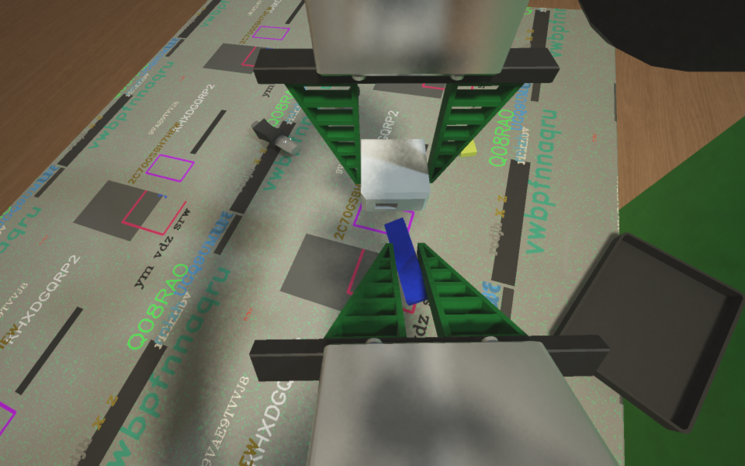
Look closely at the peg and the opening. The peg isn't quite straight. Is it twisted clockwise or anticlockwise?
anticlockwise
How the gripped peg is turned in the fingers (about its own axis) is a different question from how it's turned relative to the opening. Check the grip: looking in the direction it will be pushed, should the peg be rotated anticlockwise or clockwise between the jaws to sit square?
It should be rotated clockwise between the jaws.
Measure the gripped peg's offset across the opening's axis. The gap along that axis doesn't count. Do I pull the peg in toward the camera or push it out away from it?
Pull it in toward the camera, 3.9 mm.
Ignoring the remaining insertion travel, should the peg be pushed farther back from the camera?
No.
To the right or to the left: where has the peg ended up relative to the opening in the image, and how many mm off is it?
To the right, 4.0 mm
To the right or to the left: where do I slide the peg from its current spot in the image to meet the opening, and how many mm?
To the left, 4.0 mm
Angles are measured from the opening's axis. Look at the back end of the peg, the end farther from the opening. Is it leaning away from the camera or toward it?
Toward it
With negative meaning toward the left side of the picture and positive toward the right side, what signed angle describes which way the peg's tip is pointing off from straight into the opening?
-11°
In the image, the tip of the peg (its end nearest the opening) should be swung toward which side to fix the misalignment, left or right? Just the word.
right
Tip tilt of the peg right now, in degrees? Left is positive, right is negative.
+11°
